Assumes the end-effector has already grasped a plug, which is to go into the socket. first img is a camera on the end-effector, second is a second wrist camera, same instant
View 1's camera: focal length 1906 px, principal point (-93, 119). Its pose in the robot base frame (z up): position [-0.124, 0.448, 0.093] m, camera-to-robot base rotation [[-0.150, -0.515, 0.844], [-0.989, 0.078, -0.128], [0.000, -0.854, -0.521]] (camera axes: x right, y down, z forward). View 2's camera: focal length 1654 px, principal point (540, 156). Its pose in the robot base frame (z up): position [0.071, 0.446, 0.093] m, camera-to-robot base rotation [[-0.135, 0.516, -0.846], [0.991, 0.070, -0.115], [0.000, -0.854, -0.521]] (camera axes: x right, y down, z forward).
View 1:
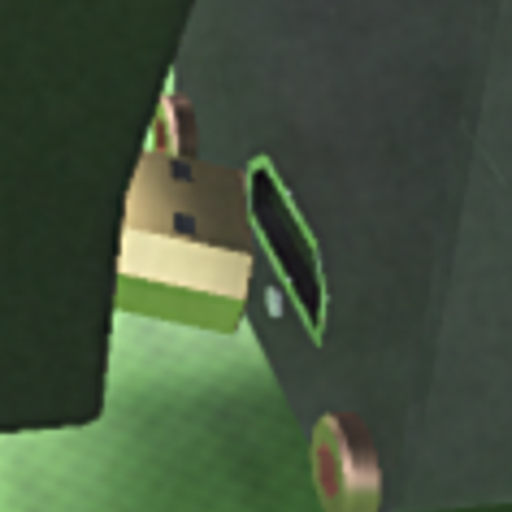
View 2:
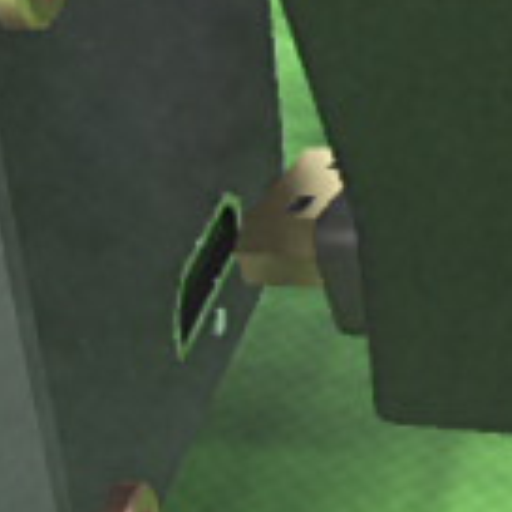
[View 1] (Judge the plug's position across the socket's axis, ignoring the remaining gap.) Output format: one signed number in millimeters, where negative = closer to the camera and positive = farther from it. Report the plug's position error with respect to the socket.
-5.1

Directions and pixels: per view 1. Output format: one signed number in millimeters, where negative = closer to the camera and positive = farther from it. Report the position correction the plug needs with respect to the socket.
5.1

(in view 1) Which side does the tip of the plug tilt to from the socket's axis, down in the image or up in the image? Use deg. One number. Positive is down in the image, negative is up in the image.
17

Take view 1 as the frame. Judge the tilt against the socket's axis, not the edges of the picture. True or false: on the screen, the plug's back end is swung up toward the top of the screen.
True

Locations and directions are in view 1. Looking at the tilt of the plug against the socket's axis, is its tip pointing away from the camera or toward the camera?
toward

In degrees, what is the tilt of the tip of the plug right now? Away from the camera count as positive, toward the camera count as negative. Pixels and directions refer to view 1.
-4°

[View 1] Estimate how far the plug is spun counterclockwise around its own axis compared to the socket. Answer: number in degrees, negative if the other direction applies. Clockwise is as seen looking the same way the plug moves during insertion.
0
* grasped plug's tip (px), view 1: (239, 241)
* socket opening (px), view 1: (285, 237)
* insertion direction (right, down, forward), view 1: [0.99, -0.08, 0.13]
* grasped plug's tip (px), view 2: (280, 206)
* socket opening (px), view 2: (208, 265)
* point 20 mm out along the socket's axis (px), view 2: (472, 286)
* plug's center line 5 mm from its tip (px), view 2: (337, 208)
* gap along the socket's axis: 4.6 mm
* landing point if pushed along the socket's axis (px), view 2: (220, 202)
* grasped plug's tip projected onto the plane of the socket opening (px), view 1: (311, 235)

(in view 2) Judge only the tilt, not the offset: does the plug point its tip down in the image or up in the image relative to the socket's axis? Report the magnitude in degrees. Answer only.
1 deg down

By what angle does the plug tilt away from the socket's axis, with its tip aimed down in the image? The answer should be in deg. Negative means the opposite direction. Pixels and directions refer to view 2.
1
